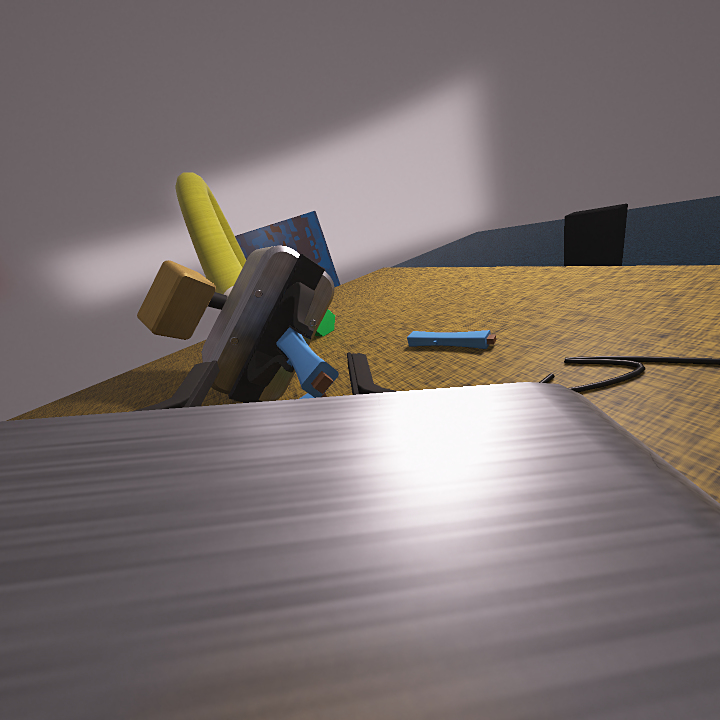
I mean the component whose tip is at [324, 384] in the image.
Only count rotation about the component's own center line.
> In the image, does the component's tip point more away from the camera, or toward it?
Toward
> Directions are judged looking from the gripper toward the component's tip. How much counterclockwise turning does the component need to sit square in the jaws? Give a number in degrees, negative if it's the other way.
-12
